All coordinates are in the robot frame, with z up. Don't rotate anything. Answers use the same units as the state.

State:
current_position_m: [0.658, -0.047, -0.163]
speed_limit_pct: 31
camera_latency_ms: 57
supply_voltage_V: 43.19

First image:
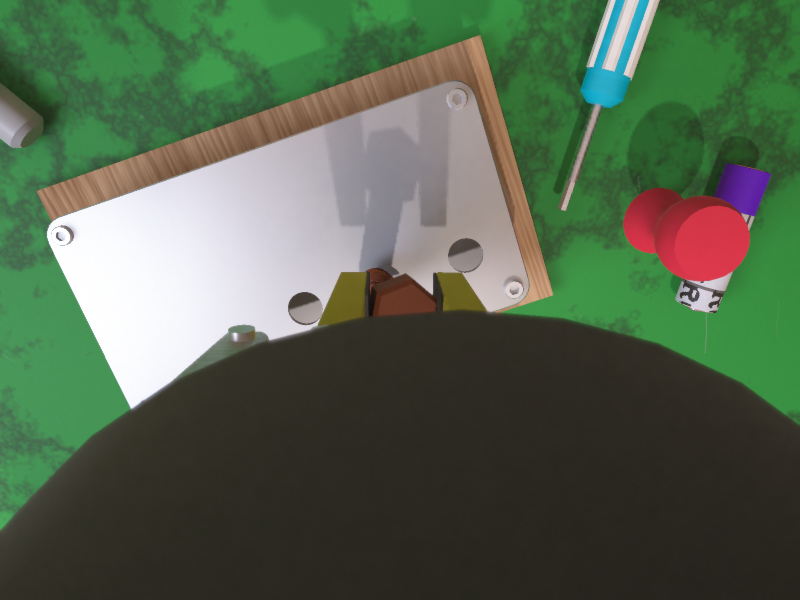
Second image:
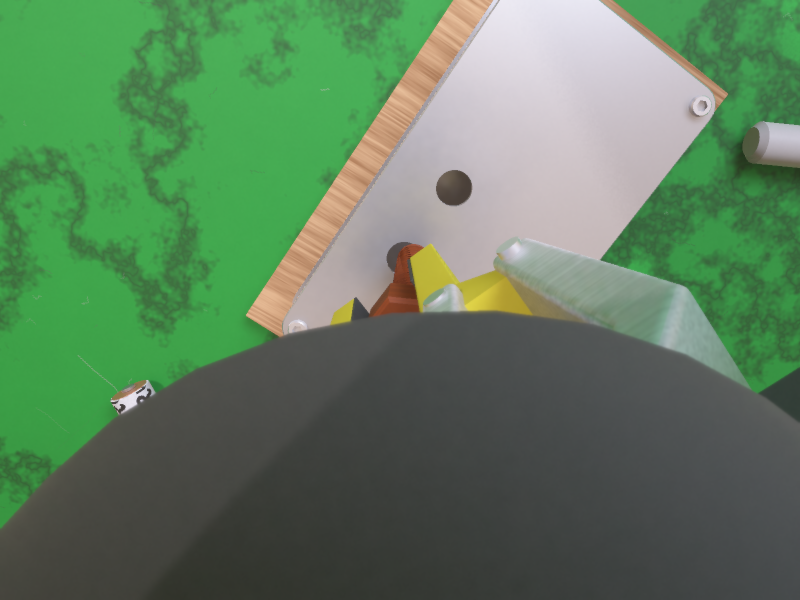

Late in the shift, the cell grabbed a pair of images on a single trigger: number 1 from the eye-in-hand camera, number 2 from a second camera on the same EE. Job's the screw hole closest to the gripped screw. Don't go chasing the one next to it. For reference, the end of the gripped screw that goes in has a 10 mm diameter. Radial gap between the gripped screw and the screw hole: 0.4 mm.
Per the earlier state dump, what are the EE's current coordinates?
[0.658, -0.047, -0.163]
